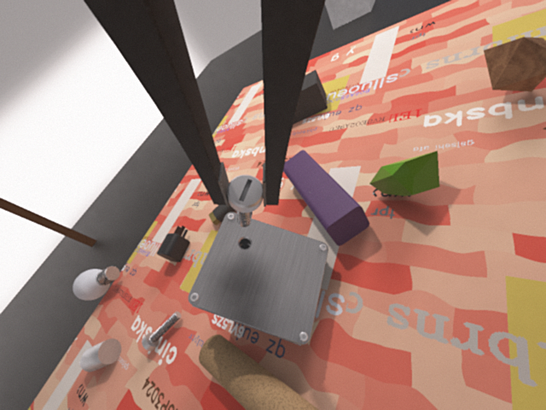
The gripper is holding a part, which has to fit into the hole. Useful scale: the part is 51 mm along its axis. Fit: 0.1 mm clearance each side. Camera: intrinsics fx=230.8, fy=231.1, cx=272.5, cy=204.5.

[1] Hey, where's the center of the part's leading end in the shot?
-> (244, 220)
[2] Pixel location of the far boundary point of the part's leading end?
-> (244, 214)
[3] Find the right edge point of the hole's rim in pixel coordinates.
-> (250, 242)
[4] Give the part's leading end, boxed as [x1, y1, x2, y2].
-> [237, 214, 251, 227]
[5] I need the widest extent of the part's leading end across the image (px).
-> 14 px
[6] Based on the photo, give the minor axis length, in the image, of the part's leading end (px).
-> 13 px
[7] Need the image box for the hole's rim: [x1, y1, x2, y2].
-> [239, 237, 250, 248]
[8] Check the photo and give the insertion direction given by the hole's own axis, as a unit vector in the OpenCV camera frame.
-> [-0.10, 0.46, 0.88]
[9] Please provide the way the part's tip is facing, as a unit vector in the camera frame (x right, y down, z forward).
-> [-0.13, 0.37, 0.92]
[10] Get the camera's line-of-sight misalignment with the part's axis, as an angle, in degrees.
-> 18°
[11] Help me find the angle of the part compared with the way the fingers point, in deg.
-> 8°
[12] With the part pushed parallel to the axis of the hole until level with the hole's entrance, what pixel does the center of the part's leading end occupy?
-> (245, 241)
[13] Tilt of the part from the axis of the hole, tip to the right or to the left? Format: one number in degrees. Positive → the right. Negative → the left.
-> -1
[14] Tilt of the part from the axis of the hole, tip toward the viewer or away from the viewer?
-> Away
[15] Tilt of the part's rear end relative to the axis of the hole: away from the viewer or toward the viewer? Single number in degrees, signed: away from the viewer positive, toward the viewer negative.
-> -6
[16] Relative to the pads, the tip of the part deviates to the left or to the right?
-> Left
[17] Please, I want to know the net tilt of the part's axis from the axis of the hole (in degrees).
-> 6°
